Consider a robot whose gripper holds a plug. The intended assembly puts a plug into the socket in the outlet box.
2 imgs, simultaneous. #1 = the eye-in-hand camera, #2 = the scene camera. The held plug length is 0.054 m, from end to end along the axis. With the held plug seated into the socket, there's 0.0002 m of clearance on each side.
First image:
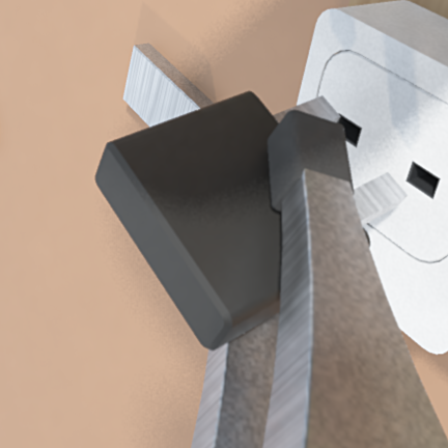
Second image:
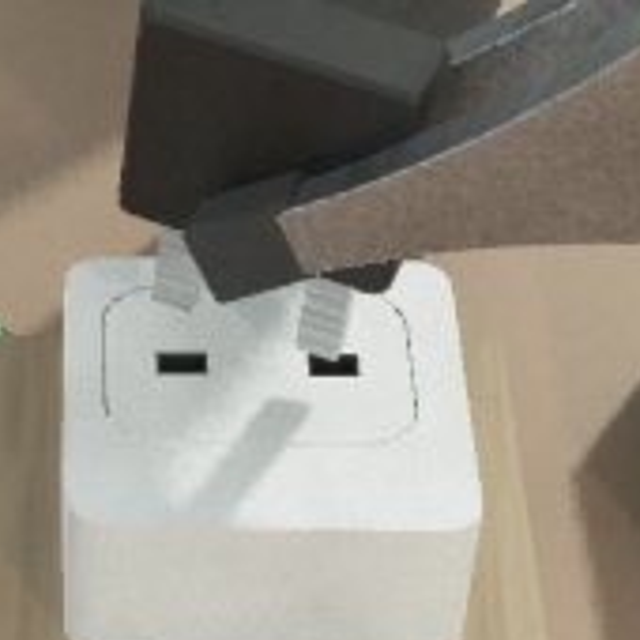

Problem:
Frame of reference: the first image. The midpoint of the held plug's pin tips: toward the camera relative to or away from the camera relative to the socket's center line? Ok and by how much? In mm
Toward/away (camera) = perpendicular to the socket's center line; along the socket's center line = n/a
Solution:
0 mm
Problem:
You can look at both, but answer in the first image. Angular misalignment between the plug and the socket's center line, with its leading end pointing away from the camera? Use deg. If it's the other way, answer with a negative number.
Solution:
-2.7
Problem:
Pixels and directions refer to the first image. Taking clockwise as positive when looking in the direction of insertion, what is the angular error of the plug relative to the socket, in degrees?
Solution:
22.0°
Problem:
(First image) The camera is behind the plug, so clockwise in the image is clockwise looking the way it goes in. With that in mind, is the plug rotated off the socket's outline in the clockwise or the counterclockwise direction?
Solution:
It's rotated off in the clockwise direction.
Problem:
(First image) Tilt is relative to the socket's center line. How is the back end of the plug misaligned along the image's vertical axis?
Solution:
Tilted down
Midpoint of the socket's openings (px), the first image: [383, 154]
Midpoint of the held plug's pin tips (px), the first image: [361, 148]
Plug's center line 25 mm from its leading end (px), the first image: [276, 188]
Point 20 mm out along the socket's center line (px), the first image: [318, 173]
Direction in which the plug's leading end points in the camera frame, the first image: [0.78, -0.28, 0.56]
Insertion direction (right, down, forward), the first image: [0.79, -0.16, 0.59]
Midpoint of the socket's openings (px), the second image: [257, 364]
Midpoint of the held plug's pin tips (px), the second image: [247, 324]
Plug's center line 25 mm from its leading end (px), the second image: [268, 194]
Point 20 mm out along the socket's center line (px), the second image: [267, 251]
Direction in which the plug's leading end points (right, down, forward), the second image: [-0.06, 0.57, 0.82]
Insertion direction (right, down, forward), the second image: [-0.02, 0.67, 0.74]
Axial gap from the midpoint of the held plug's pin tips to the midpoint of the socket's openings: 6 mm
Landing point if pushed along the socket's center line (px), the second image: [244, 356]
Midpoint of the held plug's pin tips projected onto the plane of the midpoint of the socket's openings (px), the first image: [379, 143]
